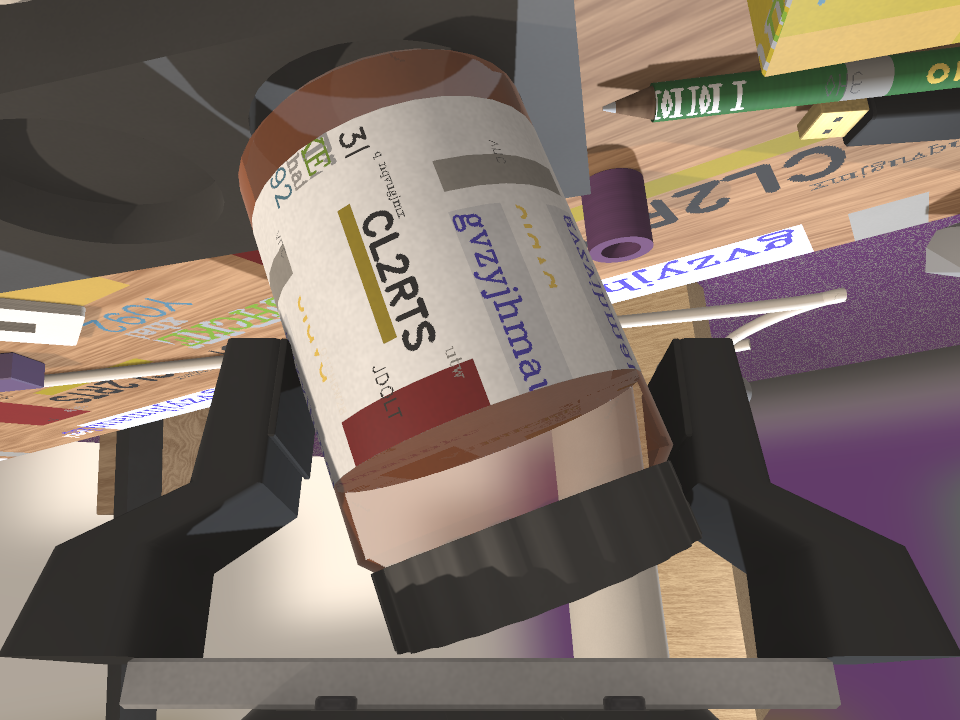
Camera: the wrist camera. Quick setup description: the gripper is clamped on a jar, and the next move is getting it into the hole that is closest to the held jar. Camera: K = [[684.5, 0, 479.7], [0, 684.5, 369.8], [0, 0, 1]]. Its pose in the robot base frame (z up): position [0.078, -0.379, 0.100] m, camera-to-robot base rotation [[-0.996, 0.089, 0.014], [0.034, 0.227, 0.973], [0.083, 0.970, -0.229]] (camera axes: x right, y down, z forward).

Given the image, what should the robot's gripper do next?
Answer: Tilt the jar's tail end 15 degrees left and 2 degrees away from the camera, pivoting on its leading end. Shift the jar 1.8 mm right and 9.0 mm away from the camera. Then guide it straight in.

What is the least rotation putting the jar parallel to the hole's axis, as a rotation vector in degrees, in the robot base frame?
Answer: [0, 16, 0]

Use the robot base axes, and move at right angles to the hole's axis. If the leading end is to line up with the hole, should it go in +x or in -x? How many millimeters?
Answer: 0.6 mm -x

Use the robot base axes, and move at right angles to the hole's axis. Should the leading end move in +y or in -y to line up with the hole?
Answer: +y

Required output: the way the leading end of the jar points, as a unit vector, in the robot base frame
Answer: [0.27, 0.00, -0.96]

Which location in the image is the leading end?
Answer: (382, 149)

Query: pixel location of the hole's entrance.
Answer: (391, 134)

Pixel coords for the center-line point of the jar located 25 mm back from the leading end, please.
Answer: (426, 266)

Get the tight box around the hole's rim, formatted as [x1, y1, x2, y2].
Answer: [249, 39, 526, 199]

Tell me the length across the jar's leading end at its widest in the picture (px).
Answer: 269

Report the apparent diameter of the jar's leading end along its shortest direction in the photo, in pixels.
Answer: 156

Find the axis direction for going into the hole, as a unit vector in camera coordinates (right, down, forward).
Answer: [-0.08, -0.97, 0.23]

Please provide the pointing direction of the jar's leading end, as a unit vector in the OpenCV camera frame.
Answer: [-0.35, -0.91, 0.23]

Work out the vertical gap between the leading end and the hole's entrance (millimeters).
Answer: 8.9

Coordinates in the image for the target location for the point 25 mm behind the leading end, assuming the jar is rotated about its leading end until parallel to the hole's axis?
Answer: (390, 275)

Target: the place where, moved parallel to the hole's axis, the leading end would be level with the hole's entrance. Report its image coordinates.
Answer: (380, 107)
